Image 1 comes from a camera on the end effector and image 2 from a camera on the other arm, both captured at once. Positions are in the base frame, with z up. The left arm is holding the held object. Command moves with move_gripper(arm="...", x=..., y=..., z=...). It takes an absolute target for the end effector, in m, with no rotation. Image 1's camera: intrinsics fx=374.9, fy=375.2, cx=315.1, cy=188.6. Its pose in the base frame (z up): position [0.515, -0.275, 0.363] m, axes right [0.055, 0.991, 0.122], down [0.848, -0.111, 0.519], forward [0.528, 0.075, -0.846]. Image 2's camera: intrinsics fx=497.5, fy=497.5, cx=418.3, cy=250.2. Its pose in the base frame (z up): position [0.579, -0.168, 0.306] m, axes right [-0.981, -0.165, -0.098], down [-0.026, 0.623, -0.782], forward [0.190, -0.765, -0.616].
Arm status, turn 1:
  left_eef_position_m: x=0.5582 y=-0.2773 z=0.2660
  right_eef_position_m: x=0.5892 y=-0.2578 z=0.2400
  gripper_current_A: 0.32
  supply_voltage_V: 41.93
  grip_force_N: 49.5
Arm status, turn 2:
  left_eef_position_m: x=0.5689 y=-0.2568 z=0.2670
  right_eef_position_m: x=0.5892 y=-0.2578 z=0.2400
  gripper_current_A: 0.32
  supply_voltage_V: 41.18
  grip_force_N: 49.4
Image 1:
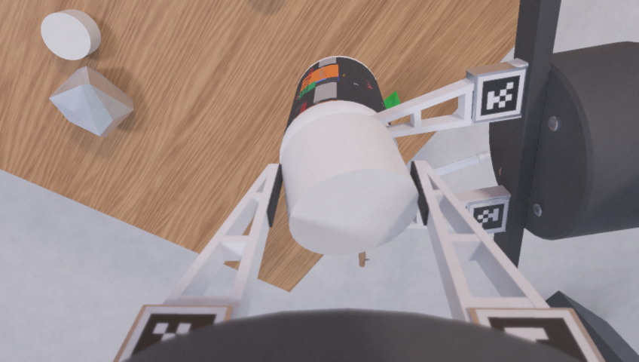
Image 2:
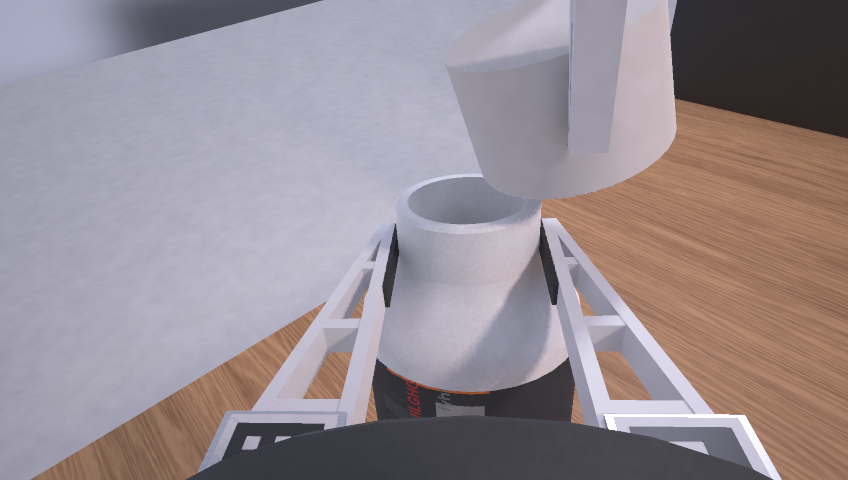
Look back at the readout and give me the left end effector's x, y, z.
x=0.5689 y=-0.2568 z=0.2670
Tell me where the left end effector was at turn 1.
x=0.5582 y=-0.2773 z=0.2660
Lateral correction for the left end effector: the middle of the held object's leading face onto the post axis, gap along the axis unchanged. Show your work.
Now at x=0.5689 y=-0.2568 z=0.2670
Move by x=0.0202 y=0.0001 z=0.0000
x: 0.5689 + 0.0202 = 0.5891
y: -0.2568 + 0.0001 = -0.2567
z: 0.2670 + 0.0000 = 0.2670
So: move_gripper(arm="left", x=0.5891, y=-0.2567, z=0.2670)
